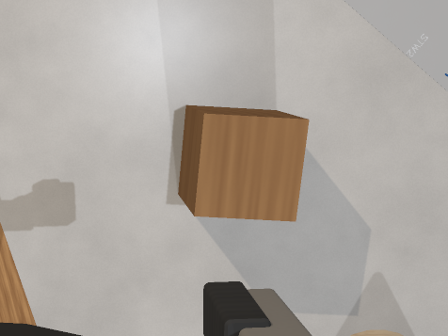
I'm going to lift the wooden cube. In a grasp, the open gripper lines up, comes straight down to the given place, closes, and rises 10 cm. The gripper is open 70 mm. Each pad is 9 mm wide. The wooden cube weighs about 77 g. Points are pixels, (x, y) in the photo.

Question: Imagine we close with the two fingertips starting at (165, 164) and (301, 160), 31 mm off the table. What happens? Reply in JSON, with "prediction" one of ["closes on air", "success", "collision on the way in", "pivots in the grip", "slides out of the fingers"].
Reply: {"prediction": "success"}
